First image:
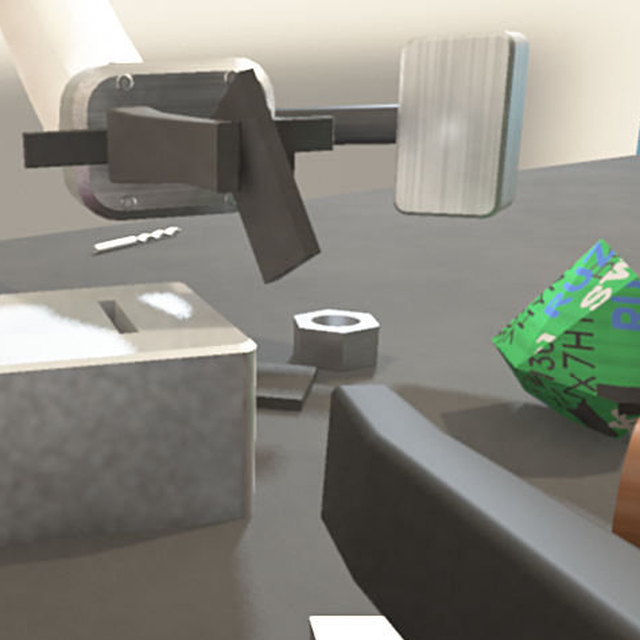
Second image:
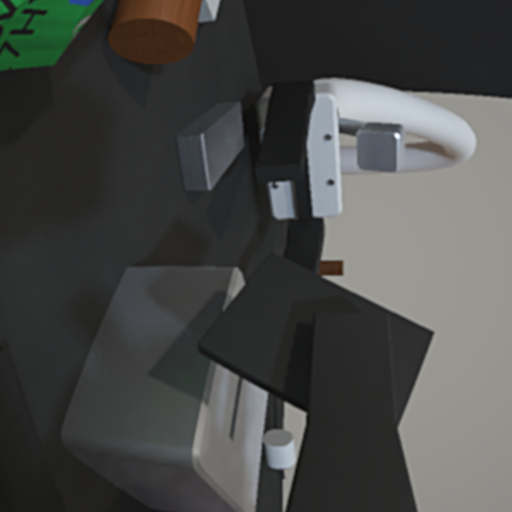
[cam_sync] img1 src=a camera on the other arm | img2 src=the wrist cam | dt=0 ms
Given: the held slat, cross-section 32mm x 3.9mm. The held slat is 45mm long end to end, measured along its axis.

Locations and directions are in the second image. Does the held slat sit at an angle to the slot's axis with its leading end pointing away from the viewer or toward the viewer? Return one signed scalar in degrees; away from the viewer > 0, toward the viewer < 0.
1
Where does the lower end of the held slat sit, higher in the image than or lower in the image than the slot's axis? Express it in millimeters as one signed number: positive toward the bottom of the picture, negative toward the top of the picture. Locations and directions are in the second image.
-25.0
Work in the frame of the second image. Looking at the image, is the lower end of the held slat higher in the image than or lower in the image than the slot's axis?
Higher
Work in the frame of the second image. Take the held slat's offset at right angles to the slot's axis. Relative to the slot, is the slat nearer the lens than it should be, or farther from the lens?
Nearer
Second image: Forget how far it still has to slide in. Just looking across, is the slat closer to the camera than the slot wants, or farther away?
closer
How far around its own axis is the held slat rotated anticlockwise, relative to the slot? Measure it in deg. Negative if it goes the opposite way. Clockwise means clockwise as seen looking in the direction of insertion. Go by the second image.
1
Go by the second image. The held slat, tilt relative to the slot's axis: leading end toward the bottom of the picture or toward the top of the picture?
Up
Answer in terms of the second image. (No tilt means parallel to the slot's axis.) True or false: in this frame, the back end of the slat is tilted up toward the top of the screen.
False
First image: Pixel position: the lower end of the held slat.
(291, 269)
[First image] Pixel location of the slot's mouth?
(116, 315)
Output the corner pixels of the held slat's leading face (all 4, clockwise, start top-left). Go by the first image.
(264, 284), (305, 257), (321, 252), (278, 280)
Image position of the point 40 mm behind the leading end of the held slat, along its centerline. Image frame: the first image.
(235, 116)
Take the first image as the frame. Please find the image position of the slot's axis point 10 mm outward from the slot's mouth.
(115, 274)
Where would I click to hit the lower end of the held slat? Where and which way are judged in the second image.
(236, 298)
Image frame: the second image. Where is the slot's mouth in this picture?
(238, 391)
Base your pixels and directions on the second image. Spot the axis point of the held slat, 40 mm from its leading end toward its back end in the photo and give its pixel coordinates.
(391, 378)
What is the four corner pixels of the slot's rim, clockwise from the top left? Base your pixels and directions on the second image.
(244, 345), (247, 352), (232, 441), (229, 436)
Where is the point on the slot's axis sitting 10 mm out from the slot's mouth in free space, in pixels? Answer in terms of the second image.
(269, 392)
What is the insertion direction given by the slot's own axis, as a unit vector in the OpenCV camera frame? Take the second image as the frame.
[-1.00, 0.00, 0.00]
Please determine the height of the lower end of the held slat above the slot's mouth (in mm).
8.4 mm
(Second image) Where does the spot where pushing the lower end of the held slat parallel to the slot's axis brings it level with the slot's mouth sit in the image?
(203, 297)
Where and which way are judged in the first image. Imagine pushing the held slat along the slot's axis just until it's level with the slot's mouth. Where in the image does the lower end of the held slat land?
(290, 303)
